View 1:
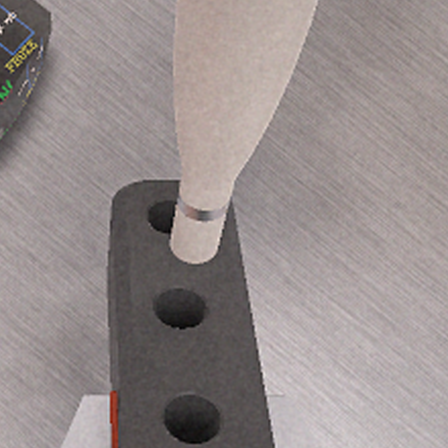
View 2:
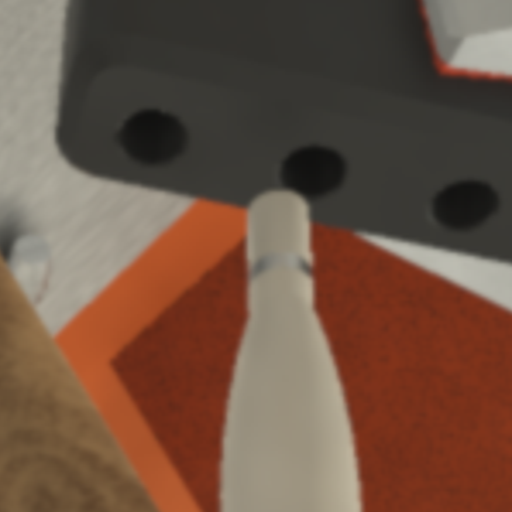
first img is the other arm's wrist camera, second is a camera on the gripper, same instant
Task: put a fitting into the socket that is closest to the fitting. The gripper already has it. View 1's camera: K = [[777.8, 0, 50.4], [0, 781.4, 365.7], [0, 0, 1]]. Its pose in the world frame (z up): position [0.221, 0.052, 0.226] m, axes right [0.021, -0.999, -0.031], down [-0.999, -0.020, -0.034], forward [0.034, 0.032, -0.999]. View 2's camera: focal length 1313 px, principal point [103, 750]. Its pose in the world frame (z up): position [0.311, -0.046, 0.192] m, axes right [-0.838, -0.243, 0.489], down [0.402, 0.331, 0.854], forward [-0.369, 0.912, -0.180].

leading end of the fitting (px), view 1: [193, 246]
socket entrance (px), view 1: [180, 306]
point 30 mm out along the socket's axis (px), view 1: [224, 80]
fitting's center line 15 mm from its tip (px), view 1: [215, 140]
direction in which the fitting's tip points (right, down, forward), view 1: [0.01, 0.54, 0.84]
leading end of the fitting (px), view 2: [277, 211]
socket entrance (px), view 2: [312, 173]
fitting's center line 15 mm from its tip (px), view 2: [283, 353]
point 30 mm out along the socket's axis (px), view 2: [315, 456]
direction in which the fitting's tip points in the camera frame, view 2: [0.01, -0.94, 0.35]
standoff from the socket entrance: 6.2 mm
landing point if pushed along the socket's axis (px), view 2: [277, 157]
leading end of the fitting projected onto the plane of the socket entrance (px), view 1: [186, 282]

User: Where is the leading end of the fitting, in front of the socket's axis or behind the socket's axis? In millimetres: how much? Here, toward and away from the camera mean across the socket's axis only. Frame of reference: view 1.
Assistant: 3.8 mm behind

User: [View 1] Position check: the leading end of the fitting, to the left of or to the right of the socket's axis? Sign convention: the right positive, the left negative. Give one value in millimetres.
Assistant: 0.1

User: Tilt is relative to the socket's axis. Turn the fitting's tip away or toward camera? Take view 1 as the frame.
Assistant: toward
